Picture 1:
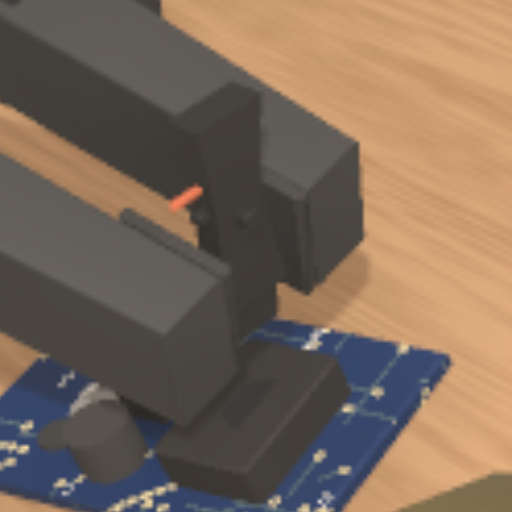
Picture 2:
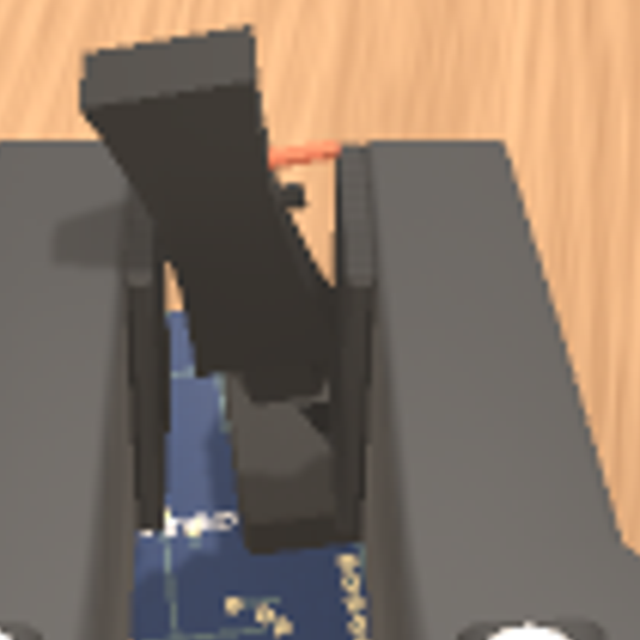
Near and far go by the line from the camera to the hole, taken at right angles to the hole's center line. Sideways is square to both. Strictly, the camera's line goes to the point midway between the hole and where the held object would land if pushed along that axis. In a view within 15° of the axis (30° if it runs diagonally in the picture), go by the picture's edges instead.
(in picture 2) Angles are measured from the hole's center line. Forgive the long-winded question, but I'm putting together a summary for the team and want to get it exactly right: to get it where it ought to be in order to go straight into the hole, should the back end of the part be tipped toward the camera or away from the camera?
Toward

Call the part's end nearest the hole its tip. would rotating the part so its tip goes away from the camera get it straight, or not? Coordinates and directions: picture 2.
yes

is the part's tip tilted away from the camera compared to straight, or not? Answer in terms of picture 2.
no

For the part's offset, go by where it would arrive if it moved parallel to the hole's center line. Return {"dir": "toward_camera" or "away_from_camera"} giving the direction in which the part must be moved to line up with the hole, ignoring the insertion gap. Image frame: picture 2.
{"dir": "away_from_camera"}

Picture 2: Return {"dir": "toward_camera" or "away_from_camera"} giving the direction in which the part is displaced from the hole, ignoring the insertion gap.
{"dir": "toward_camera"}

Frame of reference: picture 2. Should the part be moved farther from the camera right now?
Yes

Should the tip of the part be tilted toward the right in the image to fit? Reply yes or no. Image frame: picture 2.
no

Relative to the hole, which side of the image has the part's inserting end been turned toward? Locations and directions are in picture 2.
Right

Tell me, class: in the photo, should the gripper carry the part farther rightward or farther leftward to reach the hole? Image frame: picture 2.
It should carry it farther rightward.

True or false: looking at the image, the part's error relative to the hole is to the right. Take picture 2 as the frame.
False

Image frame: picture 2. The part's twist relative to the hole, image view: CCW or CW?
CW

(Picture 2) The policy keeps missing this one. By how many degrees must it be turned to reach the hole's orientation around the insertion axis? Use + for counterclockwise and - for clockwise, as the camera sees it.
5.6°
